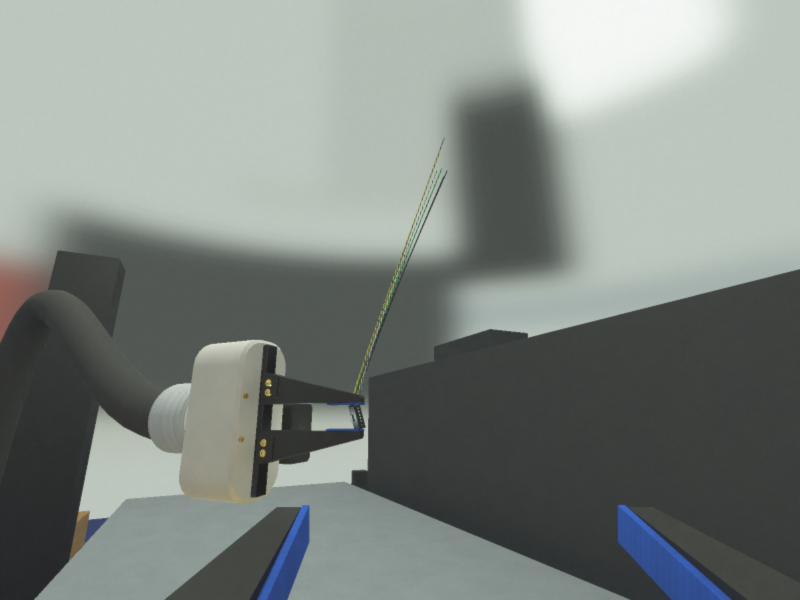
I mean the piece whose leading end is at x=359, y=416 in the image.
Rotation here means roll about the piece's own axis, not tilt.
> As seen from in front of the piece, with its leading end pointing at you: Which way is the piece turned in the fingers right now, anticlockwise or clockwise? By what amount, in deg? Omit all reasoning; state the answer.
17° anticlockwise
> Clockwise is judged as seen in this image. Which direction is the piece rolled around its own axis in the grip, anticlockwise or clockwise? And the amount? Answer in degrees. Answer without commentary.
17° anticlockwise
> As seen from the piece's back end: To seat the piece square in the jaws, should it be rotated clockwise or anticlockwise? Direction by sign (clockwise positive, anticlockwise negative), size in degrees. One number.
-17
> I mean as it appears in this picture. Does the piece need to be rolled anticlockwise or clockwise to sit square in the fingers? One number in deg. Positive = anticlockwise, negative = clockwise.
-17
